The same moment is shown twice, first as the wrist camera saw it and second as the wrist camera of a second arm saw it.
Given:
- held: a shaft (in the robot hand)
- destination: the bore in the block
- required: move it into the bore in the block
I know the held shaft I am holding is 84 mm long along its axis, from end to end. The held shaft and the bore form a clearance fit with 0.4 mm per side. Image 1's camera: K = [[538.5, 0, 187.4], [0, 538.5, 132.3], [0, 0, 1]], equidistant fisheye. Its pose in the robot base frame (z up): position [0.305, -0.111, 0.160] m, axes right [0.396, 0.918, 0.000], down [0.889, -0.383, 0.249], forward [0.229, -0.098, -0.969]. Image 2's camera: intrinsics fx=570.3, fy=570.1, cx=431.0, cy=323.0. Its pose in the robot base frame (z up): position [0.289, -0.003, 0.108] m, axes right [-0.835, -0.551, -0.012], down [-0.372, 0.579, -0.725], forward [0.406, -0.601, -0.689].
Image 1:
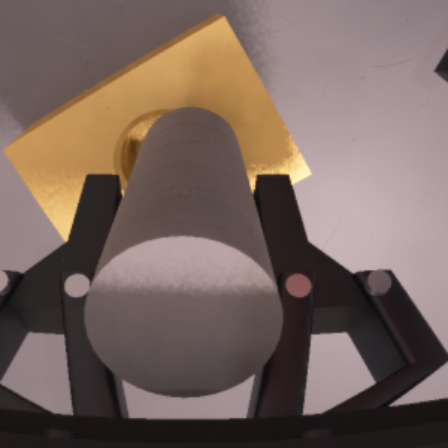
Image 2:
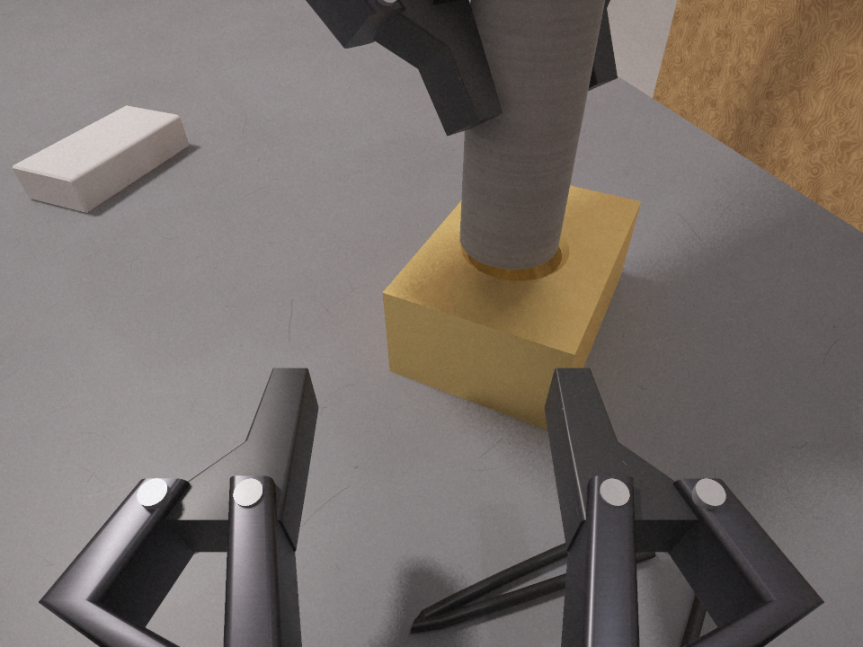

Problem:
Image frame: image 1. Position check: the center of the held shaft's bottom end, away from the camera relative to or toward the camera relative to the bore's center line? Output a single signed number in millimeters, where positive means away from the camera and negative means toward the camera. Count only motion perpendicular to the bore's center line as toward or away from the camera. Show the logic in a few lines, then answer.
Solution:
Image 1: leading end at [190, 155], bore at [167, 162]
Image 2: leading end at [508, 239], bore at [514, 246]
Let g be the gap along the axis, d the offset away from image 1's camera, and s the offset to the right in image 1
s ≈ 6.7 mm
In image 1 it looks -2.9 mm out along the axis: 0.3 g + 0.95 d - 0.06 s = -2.9
In image 2 it looks 1.9 mm out along the axis: 0.81 g + 0.45 d - 0.37 s = 1.9
Solving: g = 8.3 mm, d = -5.3 mm
Final answer: -5.3
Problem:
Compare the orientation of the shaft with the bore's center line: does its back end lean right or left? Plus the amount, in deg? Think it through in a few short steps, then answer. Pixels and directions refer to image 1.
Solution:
Leading end at [190, 155]
50 mm back along its center line: [187, 227]
If it were straight, that would be at [192, 228]
The difference has a component of 4.5 px left
At about 5.05 px/mm, that's 4.5 / 5.05 = 0.9 mm
Its back end leans asin(0.9 / 50) = 1° that way, so its leading end points right
Final answer: left, 1°
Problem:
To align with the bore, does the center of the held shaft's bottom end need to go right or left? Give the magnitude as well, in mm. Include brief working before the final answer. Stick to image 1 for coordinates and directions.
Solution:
Leading end at [190, 155], bore at [167, 162]
Gap along the axis ≈ 8.3 mm
Pushed straight in, it lands at [190, 147]
Its miss has a component of 22.3 px right
Scale that way ≈ 3.31 px/mm
Offset = 22.3 / 3.31 = 6.7 mm
Final answer: left, 6.7 mm
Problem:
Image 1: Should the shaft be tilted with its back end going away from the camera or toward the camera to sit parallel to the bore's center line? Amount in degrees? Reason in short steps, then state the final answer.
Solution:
Leading end at [190, 155]
50 mm back along its center line: [187, 227]
If it were straight, that would be at [192, 228]
The difference has a component of 0.1 px toward the camera
At about 4.57 px/mm, that's 0.1 / 4.57 = 0.0 mm
Its back end leans asin(0.0 / 50) = 0° that way
Final answer: 0°
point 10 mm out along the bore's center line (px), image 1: [166, 173]
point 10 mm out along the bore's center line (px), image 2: [517, 219]
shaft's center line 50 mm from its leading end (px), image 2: [530, 57]
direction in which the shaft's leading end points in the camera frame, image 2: [0.00, 0.73, 0.68]
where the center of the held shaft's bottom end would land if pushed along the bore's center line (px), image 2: [506, 262]
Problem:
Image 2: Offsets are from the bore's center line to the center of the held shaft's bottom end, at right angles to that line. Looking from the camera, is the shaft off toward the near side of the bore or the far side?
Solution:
Near side
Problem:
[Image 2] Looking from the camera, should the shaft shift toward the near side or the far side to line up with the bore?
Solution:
Far side
